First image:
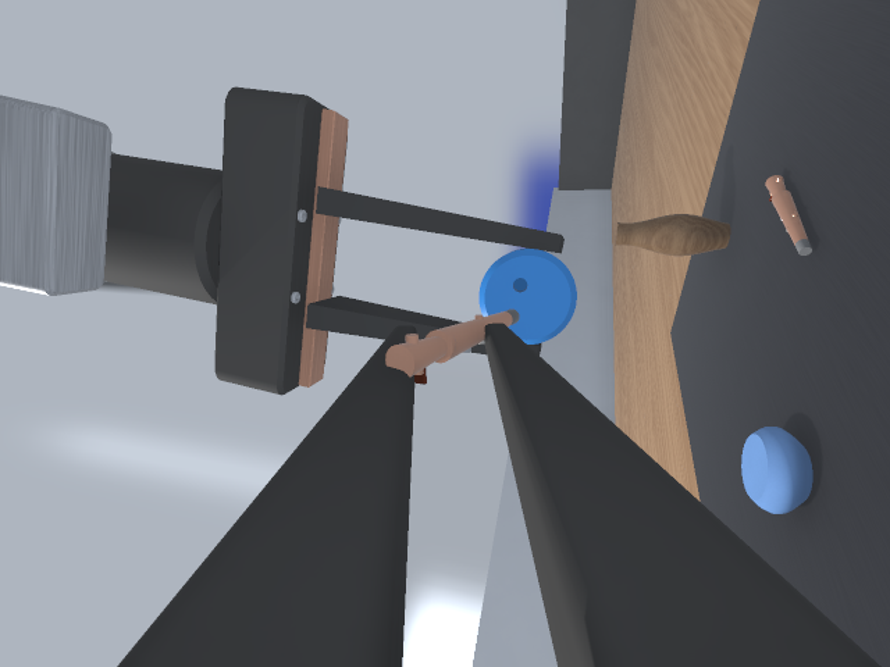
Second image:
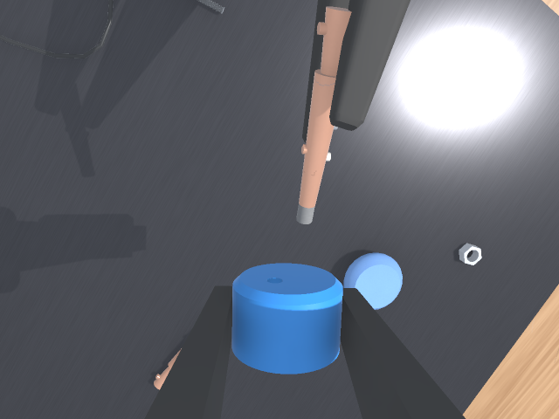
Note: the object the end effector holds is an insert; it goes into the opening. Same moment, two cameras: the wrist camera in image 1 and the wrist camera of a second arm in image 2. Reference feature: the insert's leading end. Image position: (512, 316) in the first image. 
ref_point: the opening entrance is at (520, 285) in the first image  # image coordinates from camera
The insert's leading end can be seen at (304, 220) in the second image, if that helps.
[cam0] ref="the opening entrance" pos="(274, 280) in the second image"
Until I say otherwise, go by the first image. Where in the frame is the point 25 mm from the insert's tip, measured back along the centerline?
(479, 330)
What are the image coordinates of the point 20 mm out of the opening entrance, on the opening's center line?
(519, 290)
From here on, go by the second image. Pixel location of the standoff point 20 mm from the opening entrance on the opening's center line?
(276, 221)
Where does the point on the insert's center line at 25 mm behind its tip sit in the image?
(316, 149)
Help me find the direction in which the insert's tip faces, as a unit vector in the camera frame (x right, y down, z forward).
[-0.13, 0.86, 0.50]
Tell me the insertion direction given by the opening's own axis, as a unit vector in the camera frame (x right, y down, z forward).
[-0.03, 0.99, 0.16]
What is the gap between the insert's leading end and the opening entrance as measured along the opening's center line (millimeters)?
20.8
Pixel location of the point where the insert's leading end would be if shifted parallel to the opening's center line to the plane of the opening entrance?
(301, 281)
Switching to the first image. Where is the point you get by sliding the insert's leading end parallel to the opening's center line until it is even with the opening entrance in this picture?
(514, 307)
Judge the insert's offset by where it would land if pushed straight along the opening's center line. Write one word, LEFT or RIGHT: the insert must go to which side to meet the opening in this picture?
RIGHT
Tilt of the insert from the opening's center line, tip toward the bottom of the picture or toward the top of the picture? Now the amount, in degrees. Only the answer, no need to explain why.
2° up
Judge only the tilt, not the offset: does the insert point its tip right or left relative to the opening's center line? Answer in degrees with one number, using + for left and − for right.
-21
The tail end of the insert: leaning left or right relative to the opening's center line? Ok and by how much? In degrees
21° left
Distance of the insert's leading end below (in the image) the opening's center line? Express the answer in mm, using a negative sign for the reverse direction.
8.8
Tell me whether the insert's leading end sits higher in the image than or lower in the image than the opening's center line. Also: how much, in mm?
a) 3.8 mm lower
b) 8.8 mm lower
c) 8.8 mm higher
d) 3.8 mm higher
b
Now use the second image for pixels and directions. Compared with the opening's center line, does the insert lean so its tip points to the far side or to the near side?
Far side
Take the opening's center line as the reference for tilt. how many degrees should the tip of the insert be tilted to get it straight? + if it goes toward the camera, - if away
+21°
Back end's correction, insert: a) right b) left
b
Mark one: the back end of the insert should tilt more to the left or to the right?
left
